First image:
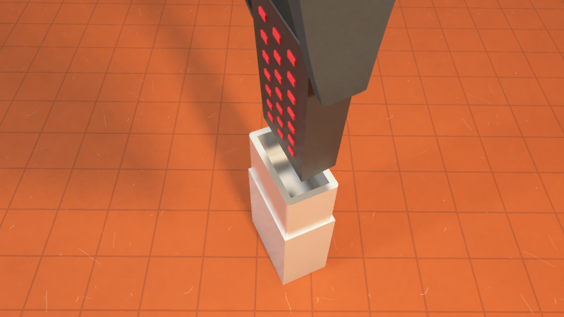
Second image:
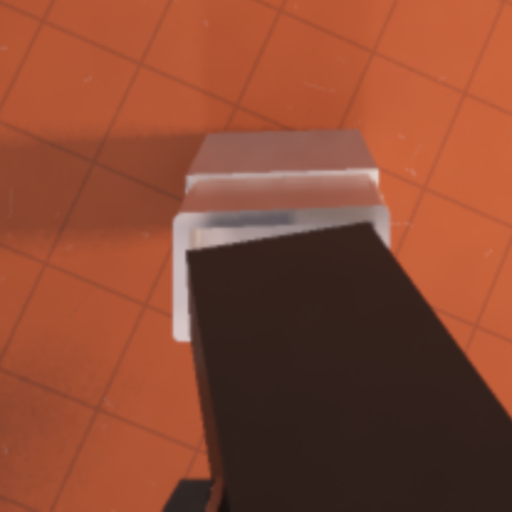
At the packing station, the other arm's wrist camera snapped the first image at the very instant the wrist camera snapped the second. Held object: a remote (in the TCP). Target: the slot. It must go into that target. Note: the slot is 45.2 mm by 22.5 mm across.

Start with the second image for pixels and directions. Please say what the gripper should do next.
Tilt the remote's rear end 11 deg left and 7 deg to the near side, pivoting on its tip. Roll it 3 deg clockwise, as seen from its rear end. Shift the remote 4 mm to the far side. Then slide it straight in.
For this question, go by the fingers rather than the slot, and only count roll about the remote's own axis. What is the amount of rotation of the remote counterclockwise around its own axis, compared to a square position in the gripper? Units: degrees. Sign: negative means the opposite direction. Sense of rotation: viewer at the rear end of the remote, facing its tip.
+2
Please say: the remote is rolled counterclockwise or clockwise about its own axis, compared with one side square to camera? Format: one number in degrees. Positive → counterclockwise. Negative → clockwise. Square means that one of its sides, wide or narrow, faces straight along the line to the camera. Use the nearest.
-18
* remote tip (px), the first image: [298, 140]
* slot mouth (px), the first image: [291, 158]
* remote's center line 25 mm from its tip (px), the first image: [299, 117]
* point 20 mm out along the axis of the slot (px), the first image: [293, 135]
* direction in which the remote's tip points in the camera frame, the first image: [0.01, 0.41, 0.91]
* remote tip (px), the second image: [281, 276]
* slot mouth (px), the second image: [283, 272]
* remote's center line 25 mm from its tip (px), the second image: [304, 333]
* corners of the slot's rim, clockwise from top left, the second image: [189, 229], [374, 221], [375, 315], [189, 324]
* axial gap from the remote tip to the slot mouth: 13 mm
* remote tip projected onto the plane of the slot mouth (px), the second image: [281, 257]
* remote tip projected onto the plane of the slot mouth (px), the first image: [297, 156]
